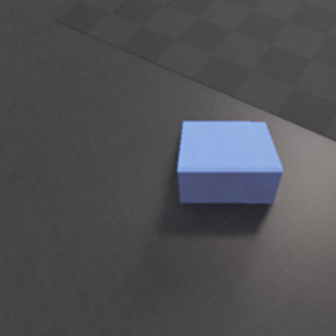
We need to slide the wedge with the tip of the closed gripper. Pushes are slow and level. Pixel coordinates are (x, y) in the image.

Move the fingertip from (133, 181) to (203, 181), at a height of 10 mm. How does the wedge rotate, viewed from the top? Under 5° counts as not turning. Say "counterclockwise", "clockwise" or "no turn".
counterclockwise
